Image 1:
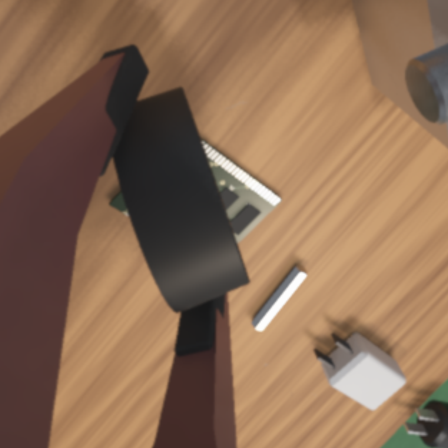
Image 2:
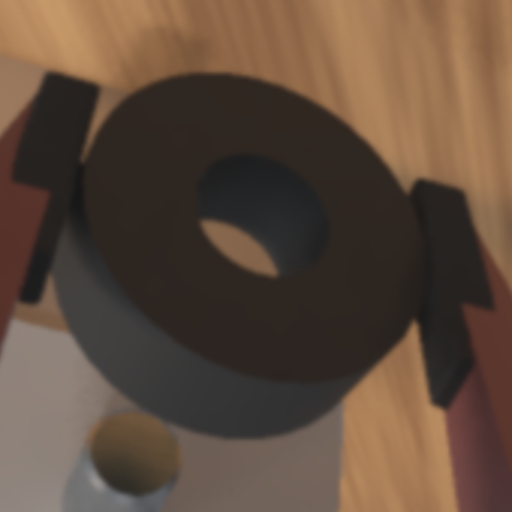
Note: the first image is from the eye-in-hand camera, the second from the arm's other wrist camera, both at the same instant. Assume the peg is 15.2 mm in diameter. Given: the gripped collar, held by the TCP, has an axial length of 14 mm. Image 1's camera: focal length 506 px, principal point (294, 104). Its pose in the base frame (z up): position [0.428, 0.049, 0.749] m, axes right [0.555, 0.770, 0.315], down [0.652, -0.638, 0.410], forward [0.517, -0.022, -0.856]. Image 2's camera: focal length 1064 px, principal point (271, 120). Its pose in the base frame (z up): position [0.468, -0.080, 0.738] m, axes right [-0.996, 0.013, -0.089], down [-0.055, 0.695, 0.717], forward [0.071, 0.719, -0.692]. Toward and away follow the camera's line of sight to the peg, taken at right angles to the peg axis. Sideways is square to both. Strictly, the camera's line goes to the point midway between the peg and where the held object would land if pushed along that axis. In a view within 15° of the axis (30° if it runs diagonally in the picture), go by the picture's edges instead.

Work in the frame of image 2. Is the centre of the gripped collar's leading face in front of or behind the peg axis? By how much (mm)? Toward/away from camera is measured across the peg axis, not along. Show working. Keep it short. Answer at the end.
Image 2: leading end at (218, 277), peg at (134, 452)
Image 1: leading end at (216, 182), peg at (421, 93)
Let g be the gap along the axis, d the offset away from image 2's camera, and s the offset to the right in image 2
s ≈ -0.8 mm
In image 2 it looks 22.1 mm out along the axis: 0.45 g + 0.89 d = 22.1
In image 1 it looks 43.7 mm out along the axis: 0.93 g + 0.24 d - 0.29 s = 43.7
Solving: g = 46.4 mm, d = 1.4 mm
So: behind, 1.4 mm
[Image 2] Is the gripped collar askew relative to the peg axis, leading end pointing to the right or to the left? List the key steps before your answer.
Leading end at (218, 277)
10 mm back along its center line: (249, 232)
If it were straight, that would be at (242, 230)
The difference has a component of 7.2 px to the right
At about 8.8 px/mm, that's 7.2 / 8.8 = 0.8 mm
Its rear end leans asin(0.8 / 10) = 5° that way, so its leading end points to the left
So: left
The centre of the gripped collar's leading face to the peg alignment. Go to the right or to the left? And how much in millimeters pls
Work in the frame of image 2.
right, 0.8 mm
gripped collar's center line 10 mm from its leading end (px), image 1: (167, 200)
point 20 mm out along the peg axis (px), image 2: (166, 391)
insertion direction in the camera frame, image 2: [-0.31, 0.64, 0.70]
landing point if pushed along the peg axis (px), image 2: (134, 442)
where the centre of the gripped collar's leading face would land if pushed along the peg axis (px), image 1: (417, 92)
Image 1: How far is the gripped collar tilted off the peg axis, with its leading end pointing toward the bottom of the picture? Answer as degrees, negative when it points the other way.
4
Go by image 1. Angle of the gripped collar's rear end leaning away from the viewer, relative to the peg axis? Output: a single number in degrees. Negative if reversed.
-3
